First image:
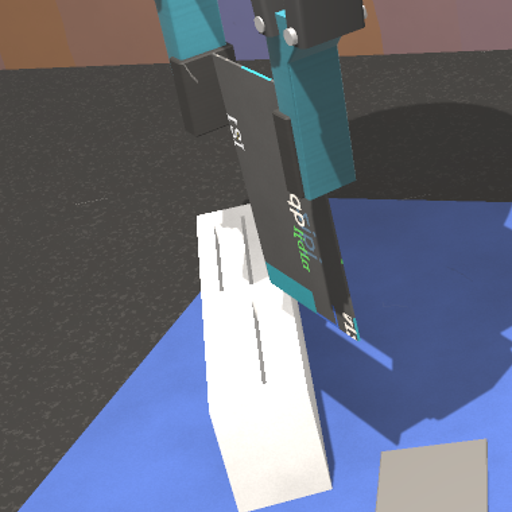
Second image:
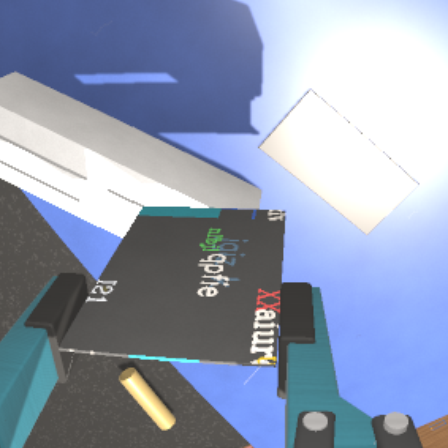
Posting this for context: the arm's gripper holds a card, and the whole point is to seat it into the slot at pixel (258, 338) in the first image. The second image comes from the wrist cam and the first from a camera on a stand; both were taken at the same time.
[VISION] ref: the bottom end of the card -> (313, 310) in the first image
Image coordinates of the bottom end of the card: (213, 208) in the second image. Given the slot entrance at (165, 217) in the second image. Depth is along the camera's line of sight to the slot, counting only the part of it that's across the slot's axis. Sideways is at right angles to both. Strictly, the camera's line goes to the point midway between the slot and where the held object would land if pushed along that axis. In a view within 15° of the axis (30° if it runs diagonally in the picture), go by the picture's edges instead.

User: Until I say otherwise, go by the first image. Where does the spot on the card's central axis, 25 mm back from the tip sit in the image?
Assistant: (297, 246)

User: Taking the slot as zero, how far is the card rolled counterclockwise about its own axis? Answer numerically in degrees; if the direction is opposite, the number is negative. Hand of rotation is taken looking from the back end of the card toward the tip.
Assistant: 26

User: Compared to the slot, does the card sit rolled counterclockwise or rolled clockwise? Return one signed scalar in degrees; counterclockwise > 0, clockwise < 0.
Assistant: 26

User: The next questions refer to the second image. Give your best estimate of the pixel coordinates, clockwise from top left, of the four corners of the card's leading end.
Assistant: (147, 205), (282, 210), (282, 212), (147, 207)

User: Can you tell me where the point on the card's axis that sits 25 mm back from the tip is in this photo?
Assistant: (202, 239)

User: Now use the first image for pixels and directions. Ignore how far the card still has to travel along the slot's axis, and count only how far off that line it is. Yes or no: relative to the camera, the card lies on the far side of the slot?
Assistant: No

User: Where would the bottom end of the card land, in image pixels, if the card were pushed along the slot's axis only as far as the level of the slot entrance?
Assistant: (322, 347)

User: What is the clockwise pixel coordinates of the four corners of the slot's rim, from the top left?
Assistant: (251, 299), (255, 298), (266, 381), (261, 383)

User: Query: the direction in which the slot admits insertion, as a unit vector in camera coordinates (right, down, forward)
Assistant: [0.13, 0.88, 0.46]

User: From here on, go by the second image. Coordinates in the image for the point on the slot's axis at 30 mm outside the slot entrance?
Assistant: (147, 252)

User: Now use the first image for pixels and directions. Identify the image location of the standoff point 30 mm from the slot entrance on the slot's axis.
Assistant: (238, 264)

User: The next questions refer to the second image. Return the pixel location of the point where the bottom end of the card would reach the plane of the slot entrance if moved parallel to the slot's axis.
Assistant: (218, 193)

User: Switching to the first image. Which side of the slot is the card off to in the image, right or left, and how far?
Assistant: Right, 20 mm

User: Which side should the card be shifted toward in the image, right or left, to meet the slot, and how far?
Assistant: Left, 20 mm
